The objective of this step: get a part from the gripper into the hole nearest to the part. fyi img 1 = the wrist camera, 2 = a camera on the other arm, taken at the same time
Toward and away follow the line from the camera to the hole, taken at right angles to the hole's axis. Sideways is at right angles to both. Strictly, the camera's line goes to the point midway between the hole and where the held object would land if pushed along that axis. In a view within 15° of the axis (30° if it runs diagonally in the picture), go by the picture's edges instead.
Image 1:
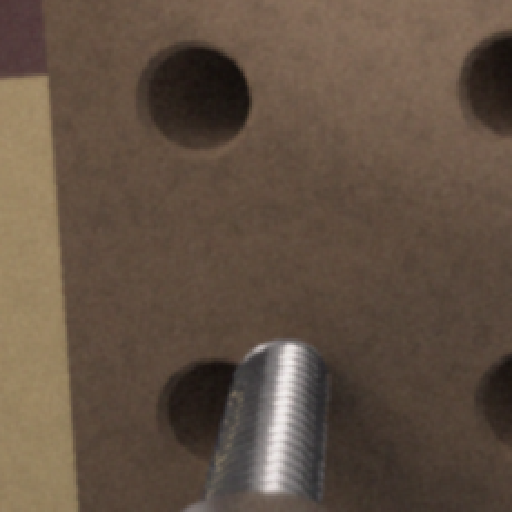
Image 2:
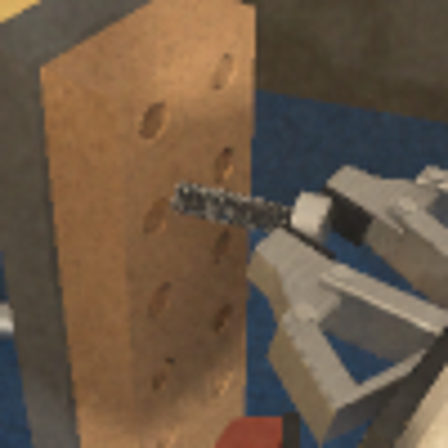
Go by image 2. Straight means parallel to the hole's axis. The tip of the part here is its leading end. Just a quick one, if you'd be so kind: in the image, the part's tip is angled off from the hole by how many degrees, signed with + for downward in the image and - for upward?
+11.1°
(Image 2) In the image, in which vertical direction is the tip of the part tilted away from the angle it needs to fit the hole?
Down
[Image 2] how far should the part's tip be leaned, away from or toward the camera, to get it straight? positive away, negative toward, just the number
+12.8°
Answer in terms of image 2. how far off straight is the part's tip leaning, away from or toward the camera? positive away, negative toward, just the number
-12.8°
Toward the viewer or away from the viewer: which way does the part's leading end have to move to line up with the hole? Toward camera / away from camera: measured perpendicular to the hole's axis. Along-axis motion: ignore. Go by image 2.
toward
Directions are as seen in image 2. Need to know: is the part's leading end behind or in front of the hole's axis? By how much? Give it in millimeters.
behind, 2 mm
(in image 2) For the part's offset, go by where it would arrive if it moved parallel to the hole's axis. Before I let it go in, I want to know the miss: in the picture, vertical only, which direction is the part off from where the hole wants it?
Up
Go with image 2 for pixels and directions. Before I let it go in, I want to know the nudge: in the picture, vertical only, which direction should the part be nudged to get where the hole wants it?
Down
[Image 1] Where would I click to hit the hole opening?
[215, 416]
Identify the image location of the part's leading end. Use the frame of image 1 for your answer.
[281, 383]
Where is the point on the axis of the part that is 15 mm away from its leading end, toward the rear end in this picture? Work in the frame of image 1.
[264, 482]
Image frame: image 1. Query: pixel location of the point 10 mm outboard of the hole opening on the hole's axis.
[157, 483]
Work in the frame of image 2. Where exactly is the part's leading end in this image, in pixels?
[177, 196]
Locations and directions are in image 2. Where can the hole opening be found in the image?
[157, 218]
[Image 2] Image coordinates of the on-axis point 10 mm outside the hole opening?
[191, 234]
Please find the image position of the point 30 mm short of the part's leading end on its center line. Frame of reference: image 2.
[299, 224]
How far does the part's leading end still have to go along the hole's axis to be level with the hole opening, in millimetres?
1 mm
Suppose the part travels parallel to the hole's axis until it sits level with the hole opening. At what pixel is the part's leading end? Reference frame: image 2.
[173, 194]
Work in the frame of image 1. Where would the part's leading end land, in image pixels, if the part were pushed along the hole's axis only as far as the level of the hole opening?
[287, 376]
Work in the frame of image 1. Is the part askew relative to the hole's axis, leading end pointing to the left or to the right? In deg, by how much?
left, 13.2 deg
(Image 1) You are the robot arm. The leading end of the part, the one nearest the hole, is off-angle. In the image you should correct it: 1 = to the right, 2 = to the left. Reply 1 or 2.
1
